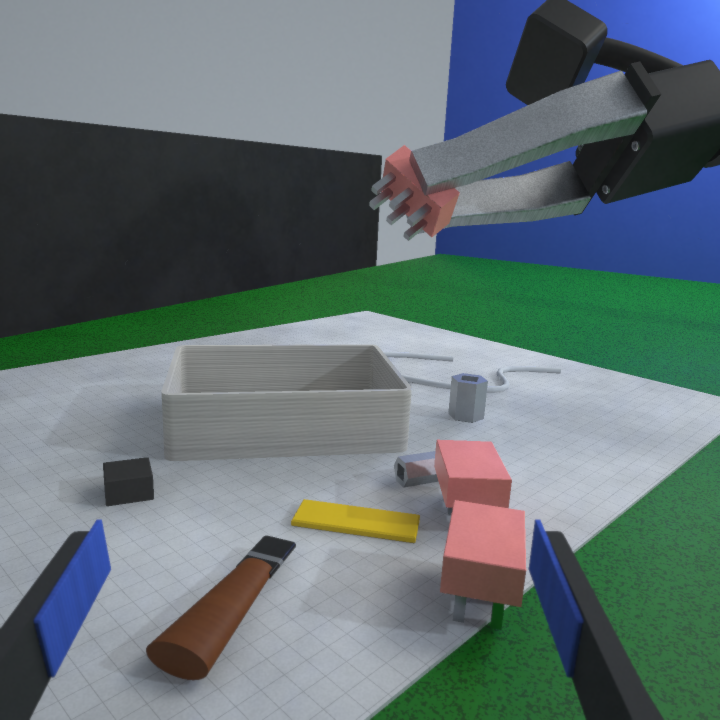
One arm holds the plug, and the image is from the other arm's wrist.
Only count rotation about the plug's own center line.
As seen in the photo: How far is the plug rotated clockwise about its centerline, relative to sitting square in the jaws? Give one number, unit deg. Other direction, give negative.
0
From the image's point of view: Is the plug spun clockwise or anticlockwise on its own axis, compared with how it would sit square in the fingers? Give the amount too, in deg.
0 degrees
